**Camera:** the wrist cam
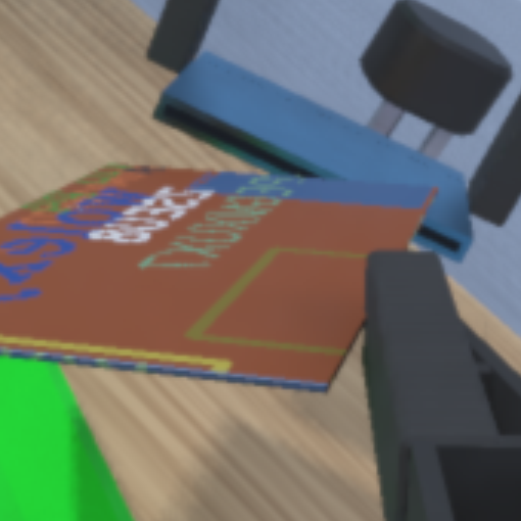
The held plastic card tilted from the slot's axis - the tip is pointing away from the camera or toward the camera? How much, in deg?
0.9° away

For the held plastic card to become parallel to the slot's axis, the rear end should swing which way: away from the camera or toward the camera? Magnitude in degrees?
0.9° away

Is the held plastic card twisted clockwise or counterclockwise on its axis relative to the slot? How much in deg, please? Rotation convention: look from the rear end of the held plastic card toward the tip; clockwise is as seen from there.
23.9° counterclockwise

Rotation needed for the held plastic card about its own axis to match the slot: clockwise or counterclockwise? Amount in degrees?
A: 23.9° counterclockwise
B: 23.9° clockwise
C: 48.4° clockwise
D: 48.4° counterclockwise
B

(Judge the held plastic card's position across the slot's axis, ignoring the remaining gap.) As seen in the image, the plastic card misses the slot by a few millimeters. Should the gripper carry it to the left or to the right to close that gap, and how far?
To the right, 6.8 mm

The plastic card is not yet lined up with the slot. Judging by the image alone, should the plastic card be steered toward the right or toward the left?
Toward the right
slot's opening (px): [313, 179]
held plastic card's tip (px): [269, 177]
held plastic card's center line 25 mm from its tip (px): [225, 211]
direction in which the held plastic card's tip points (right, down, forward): [0.24, -0.27, 0.93]
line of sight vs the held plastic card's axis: 18.2°
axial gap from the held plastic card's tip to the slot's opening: 10.8 mm
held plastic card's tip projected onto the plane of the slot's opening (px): [277, 160]
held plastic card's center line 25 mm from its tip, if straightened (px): [249, 223]
